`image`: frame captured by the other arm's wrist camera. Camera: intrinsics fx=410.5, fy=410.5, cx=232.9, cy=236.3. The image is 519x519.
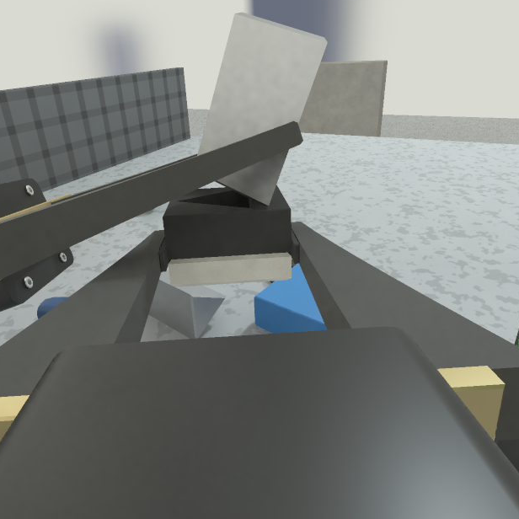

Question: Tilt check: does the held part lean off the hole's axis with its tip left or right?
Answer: left
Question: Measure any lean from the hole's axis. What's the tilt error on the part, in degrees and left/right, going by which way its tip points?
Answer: 19.6° left
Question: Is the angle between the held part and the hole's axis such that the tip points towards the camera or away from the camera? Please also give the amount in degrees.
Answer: away, 6.8 degrees
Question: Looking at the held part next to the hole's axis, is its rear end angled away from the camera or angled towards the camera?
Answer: towards
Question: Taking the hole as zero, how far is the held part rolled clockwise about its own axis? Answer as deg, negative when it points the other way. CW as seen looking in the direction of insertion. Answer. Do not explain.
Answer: 1.0
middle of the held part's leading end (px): [241, 185]
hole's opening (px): [226, 198]
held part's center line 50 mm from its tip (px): [280, 63]
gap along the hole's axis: 5.1 mm
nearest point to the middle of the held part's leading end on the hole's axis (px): [225, 186]
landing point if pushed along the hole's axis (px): [241, 197]
